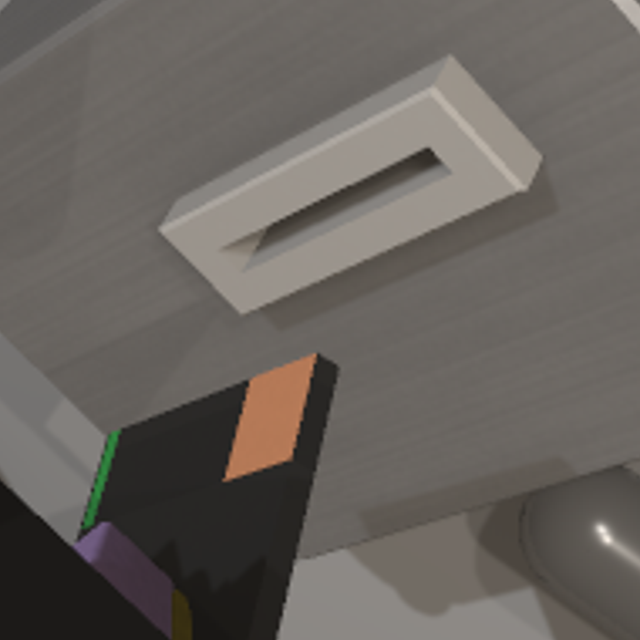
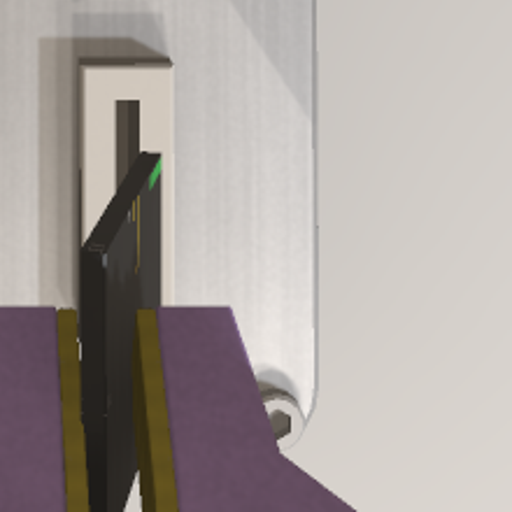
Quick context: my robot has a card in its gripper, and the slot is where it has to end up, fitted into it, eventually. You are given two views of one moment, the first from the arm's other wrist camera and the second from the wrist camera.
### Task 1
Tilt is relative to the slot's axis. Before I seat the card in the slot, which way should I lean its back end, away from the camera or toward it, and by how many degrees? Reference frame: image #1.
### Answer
Toward the camera, by 8 degrees.

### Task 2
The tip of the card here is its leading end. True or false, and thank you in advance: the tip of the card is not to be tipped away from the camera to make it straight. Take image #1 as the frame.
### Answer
False

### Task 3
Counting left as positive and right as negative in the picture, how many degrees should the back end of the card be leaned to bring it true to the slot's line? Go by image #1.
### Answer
13°

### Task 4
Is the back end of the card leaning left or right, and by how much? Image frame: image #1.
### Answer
Right, 13°
